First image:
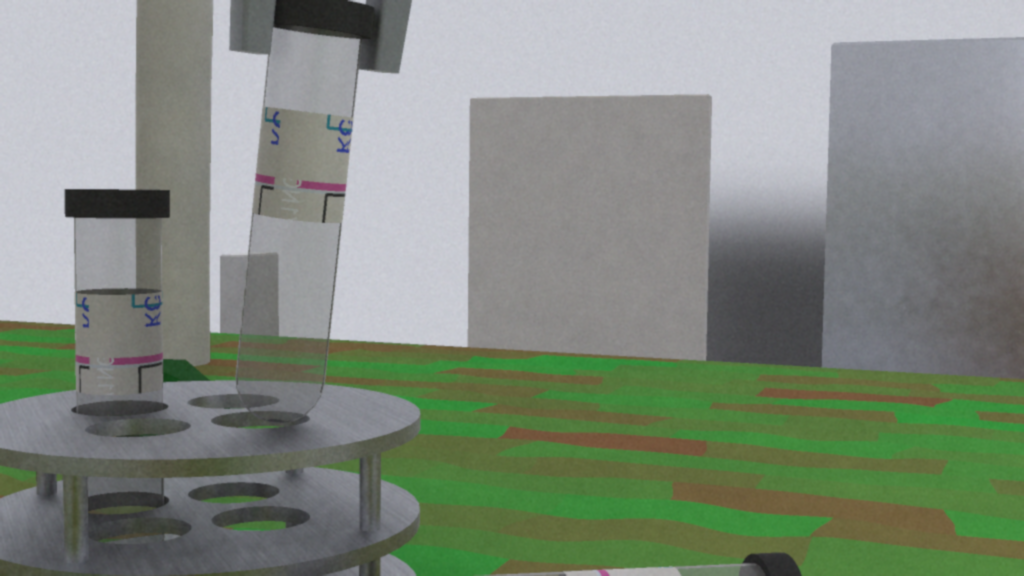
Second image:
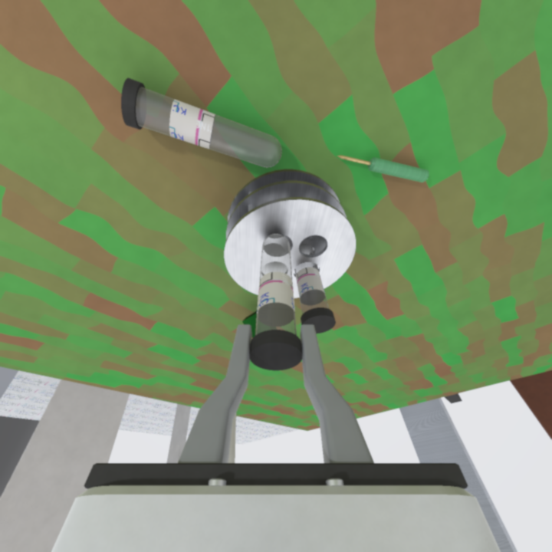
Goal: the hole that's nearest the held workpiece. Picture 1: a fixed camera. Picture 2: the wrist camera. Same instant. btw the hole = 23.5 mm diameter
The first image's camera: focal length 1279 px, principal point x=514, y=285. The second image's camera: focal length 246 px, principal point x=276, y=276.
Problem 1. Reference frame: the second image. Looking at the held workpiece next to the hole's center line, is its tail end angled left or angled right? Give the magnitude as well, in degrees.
left, 4°
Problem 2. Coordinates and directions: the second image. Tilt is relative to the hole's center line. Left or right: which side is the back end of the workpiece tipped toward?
Left
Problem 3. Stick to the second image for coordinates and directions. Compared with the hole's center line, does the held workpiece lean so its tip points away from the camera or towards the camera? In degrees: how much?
away, 6°
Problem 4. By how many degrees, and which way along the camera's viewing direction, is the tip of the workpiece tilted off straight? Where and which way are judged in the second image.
6° away from the camera
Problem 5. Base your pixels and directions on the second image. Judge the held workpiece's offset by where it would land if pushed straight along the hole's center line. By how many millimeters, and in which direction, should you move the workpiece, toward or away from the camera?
6 mm away from the camera
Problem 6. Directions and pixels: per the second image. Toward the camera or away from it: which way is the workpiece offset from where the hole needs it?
Toward
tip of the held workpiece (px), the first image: x=276, y=421
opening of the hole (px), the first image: x=260, y=419
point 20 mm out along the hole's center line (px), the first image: x=260, y=336
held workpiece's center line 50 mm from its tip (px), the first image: x=297, y=211
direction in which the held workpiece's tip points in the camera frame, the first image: [-0.12, 0.99, 0.11]
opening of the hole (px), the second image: x=278, y=245
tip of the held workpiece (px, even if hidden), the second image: x=276, y=240
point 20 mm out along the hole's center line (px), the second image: x=280, y=263
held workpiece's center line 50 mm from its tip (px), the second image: x=276, y=285
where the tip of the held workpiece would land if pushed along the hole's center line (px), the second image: x=275, y=240
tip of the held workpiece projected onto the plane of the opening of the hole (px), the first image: x=276, y=422
